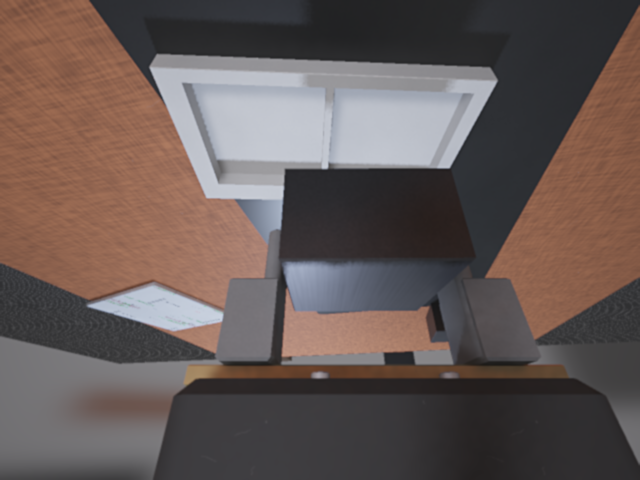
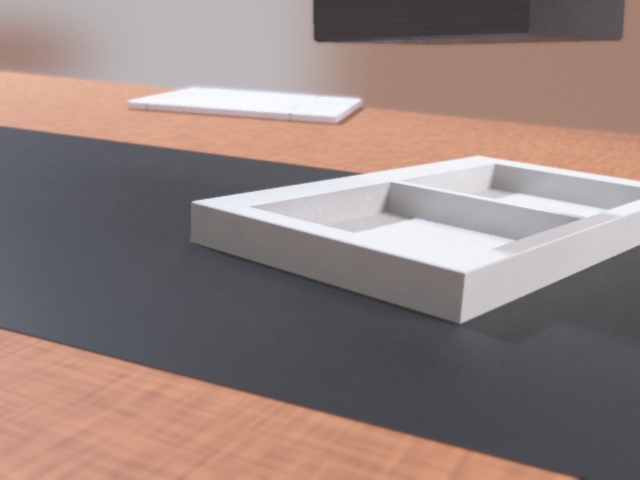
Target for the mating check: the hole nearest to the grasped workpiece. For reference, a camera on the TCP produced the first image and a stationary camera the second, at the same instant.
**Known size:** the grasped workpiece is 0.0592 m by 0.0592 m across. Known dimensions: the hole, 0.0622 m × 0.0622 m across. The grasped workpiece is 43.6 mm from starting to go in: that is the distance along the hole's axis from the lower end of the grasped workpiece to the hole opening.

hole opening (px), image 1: [388, 147]
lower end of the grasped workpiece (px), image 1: [358, 212]
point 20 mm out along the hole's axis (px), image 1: [393, 175]
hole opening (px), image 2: [418, 212]
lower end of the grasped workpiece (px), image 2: [471, 41]
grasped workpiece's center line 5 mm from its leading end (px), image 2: [471, 22]
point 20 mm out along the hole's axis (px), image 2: [424, 135]
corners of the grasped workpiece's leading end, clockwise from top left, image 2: [317, 42], [527, 36], [618, 40], [432, 45]
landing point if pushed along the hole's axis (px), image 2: [455, 203]
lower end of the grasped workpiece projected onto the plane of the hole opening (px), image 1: [352, 147]
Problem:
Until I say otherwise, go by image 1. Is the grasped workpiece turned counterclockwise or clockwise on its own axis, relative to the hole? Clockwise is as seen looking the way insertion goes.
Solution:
counterclockwise
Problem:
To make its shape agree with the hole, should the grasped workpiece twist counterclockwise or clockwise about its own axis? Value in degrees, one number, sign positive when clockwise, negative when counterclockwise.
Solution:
2
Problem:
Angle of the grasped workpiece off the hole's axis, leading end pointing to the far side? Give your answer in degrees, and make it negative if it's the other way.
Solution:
-4
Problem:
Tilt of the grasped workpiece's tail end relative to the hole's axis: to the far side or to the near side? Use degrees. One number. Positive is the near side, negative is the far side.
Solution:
-4
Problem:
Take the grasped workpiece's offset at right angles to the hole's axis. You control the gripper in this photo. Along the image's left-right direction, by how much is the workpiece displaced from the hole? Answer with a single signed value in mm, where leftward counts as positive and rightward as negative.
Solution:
+18 mm
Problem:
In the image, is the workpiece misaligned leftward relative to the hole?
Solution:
Yes
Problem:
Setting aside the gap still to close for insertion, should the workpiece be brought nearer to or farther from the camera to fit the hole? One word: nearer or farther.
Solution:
farther
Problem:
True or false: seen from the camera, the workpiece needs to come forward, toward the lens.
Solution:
False
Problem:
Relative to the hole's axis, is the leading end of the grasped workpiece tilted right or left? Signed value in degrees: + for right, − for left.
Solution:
1
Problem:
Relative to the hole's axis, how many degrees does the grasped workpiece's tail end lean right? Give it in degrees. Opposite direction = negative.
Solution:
-1
